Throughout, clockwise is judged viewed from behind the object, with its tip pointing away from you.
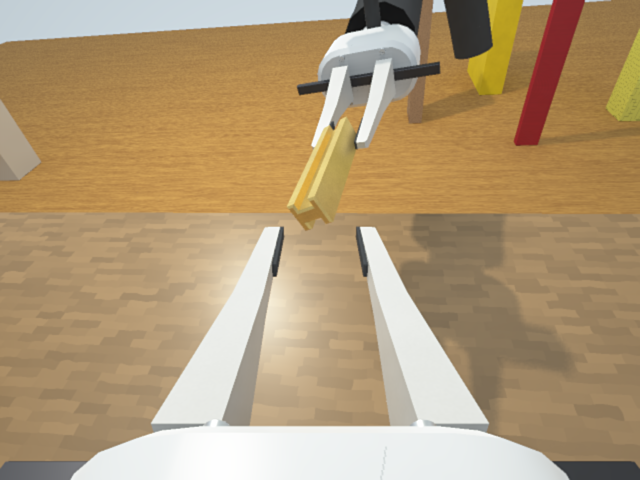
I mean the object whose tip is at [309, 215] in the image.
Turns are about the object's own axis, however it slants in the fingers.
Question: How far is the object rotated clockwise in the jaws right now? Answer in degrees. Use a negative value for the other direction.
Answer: 19
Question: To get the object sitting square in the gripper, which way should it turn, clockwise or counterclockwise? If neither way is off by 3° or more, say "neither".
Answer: Counterclockwise
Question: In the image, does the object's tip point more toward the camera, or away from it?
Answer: Toward
